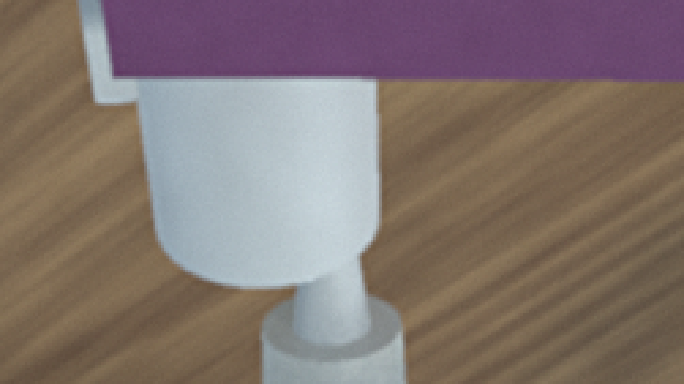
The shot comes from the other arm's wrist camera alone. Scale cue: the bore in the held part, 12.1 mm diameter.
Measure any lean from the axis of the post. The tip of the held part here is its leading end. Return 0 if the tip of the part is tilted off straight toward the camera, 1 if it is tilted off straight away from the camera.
1
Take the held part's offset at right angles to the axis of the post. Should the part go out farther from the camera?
Yes
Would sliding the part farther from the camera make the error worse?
No
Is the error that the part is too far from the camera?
No
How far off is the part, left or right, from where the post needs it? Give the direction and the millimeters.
4 mm left
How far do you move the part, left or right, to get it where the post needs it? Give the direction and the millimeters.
4 mm right
